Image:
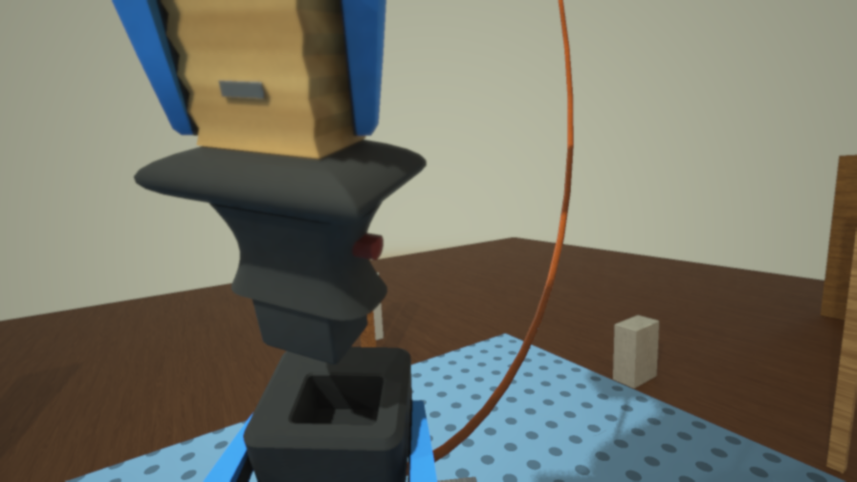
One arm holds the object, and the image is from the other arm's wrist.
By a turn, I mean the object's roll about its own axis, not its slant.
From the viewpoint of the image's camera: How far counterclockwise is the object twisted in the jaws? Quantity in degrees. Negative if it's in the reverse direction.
-19
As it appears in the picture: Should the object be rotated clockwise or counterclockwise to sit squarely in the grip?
counterclockwise
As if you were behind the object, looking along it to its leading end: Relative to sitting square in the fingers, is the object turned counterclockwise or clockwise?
clockwise
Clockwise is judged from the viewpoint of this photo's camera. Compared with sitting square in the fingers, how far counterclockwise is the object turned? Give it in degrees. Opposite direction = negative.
-19
